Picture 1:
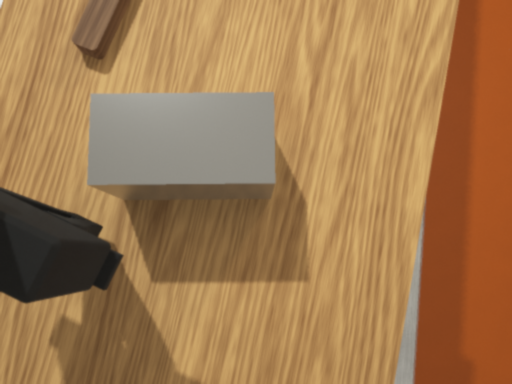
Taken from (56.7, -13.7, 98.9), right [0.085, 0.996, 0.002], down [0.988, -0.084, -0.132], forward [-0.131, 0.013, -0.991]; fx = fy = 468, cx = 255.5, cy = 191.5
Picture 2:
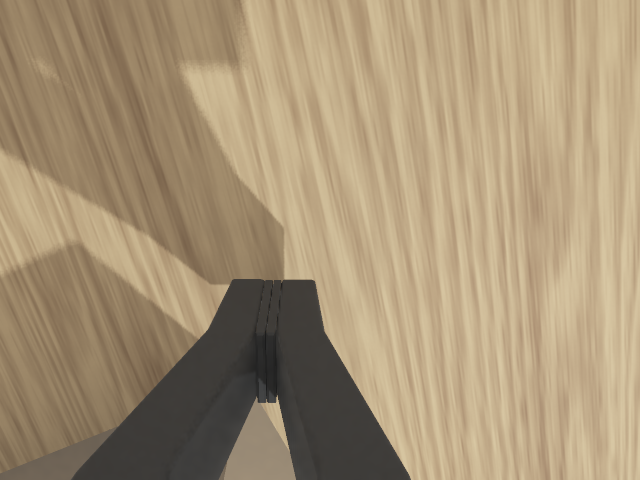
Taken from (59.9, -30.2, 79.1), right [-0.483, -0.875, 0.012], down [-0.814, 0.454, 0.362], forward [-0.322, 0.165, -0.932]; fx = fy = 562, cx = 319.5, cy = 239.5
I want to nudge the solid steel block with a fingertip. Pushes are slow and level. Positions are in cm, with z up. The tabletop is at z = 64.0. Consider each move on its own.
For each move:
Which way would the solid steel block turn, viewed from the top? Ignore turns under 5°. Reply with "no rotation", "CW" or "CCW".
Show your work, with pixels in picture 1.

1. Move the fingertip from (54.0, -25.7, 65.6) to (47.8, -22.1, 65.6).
Center of mass: (190, 152)
Path: (83, 231) to (129, 141)
Looking along the push, its line passes 4.9 cm left of the center of mass.
Pushing on the left turns it clockwise.
Answer: CW

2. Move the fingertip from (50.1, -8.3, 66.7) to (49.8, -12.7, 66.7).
Center of mass: (190, 152)
Path: (323, 153) to (261, 154)
Looking along the push, its line passes 0.1 cm right of the center of mass.
That leaves almost no lever to turn it.
Answer: no rotation

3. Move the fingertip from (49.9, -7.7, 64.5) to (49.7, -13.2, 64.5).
Center of mass: (190, 152)
Path: (327, 157) to (254, 160)
The line of the push goes through the center of mass.
That leaves almost no lever to turn it.
Answer: no rotation
